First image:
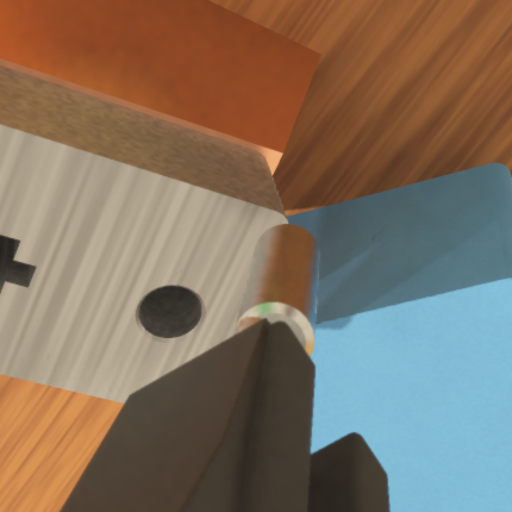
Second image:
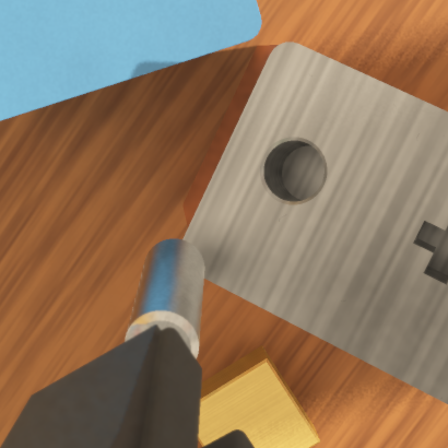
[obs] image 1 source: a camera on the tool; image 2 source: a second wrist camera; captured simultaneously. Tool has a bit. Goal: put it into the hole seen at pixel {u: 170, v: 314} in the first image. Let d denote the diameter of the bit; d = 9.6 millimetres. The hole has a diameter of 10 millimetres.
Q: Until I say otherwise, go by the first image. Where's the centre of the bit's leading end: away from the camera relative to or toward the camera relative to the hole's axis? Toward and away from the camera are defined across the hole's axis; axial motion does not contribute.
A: toward

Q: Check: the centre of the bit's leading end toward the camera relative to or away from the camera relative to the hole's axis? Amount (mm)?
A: toward, 12.7 mm

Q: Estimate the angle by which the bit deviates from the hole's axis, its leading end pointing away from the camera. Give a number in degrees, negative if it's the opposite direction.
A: 15.9

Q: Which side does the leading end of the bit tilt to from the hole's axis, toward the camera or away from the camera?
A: away

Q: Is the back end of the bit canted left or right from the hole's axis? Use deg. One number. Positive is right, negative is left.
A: -9.9

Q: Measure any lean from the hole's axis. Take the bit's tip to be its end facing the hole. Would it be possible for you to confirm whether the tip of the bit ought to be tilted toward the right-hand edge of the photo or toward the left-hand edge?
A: It ought to be tilted toward the left-hand edge.

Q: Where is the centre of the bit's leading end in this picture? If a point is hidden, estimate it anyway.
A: [287, 253]

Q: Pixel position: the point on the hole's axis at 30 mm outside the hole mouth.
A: [189, 439]

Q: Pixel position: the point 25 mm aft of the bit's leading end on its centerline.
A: [277, 315]

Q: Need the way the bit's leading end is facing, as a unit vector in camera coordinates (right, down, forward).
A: [0.04, -0.29, 0.96]

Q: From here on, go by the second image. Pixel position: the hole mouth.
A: [293, 170]

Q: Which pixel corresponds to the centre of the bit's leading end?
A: [174, 265]

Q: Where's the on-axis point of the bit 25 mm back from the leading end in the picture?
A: [165, 322]

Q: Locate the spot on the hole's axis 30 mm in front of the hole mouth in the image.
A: [259, 165]

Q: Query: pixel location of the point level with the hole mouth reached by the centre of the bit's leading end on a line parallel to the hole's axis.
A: [190, 261]

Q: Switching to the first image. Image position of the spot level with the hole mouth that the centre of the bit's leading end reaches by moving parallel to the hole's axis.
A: [276, 219]

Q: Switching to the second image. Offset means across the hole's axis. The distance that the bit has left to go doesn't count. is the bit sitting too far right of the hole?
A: no

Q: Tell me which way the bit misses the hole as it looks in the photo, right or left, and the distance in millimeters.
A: Left, 17.3 millimeters

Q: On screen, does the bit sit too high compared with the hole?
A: No

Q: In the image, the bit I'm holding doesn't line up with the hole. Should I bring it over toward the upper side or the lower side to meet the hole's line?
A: upper
